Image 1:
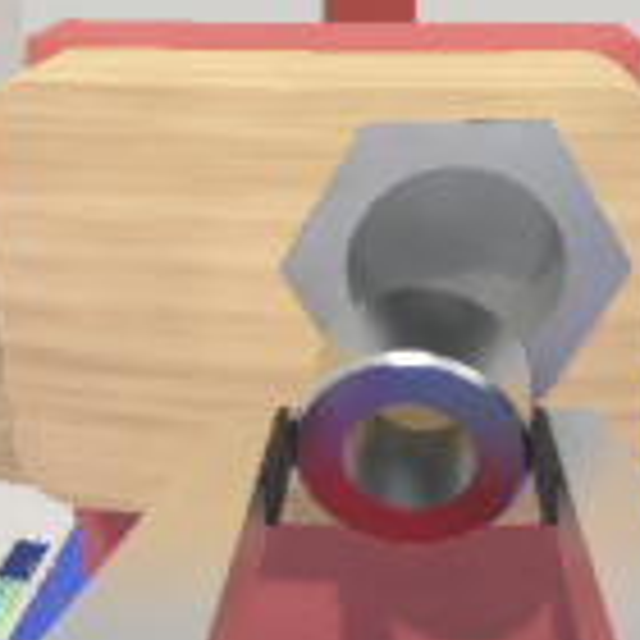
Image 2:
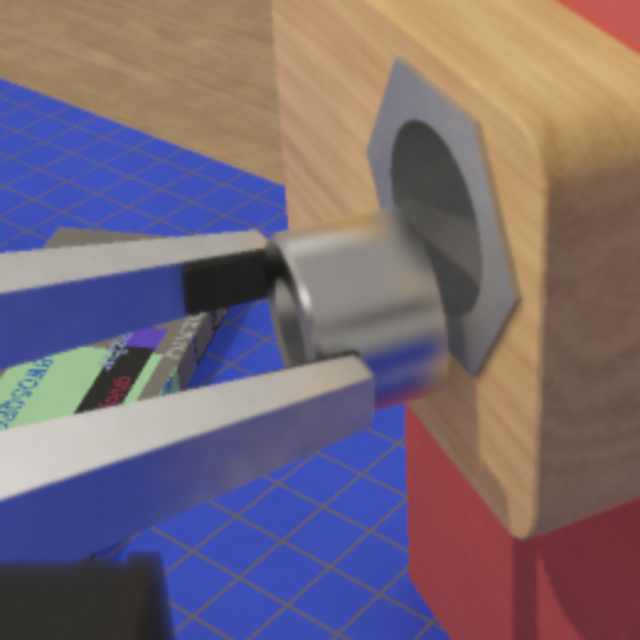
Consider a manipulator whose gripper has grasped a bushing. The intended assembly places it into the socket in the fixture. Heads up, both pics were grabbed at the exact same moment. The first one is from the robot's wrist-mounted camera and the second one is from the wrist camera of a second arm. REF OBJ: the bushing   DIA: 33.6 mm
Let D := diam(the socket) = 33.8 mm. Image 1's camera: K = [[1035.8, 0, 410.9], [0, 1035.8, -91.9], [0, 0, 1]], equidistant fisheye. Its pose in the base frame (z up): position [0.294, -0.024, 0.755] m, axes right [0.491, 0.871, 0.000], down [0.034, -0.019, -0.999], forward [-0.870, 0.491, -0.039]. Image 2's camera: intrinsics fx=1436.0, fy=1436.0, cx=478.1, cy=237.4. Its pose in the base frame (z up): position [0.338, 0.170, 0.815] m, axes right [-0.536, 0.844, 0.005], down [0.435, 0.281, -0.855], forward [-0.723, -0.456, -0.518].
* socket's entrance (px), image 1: (456, 270)
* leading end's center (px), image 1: (422, 382)
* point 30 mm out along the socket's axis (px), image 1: (466, 359)
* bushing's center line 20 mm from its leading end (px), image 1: (410, 451)
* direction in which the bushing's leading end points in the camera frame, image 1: [0.09, -0.07, 0.99]
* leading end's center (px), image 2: (412, 300)
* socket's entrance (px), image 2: (434, 219)
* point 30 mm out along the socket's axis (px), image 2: (263, 264)
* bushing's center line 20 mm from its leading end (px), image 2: (302, 327)
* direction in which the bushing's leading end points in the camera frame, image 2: [0.92, -0.22, 0.32]
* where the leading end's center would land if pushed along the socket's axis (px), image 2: (422, 297)
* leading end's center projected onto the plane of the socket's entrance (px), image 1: (422, 377)

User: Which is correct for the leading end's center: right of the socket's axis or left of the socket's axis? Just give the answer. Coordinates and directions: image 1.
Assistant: left

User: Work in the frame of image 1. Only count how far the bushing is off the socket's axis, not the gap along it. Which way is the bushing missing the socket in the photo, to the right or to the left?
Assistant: It's missing it to the left.

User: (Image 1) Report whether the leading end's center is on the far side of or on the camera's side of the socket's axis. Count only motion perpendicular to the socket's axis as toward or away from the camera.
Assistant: far side

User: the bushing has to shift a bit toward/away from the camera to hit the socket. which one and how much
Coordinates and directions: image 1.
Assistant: toward, 18.3 mm

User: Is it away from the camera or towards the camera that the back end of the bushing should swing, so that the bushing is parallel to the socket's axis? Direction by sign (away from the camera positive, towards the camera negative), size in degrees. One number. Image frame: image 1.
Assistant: -1

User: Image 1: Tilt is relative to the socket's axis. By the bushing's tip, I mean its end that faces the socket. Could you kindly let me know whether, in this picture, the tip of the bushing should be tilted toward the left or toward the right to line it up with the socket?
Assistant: The tip should be tilted toward the left.
